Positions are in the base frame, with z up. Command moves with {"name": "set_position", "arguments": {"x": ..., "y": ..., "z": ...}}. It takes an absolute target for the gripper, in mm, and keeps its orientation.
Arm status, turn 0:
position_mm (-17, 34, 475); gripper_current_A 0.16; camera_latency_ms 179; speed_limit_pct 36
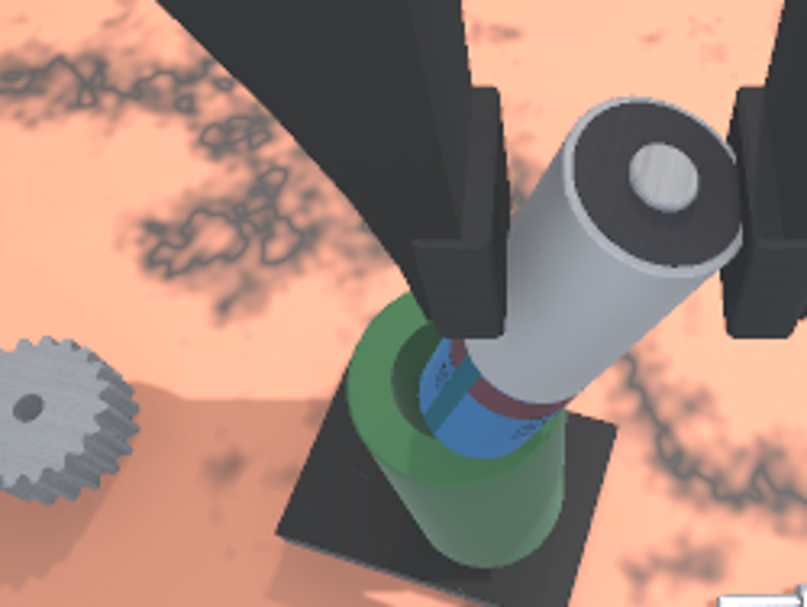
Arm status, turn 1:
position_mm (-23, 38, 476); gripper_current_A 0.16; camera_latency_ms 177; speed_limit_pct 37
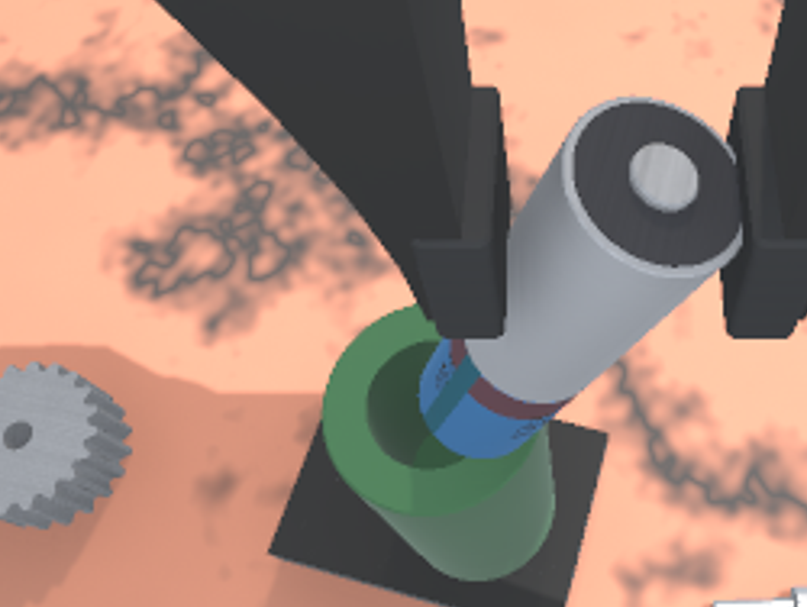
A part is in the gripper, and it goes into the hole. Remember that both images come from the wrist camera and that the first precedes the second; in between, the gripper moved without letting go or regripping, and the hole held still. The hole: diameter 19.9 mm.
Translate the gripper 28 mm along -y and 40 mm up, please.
{"name": "set_position", "arguments": {"x": -23, "y": 10, "z": 516}}
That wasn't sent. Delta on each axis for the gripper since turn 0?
(-6, 4, 1)
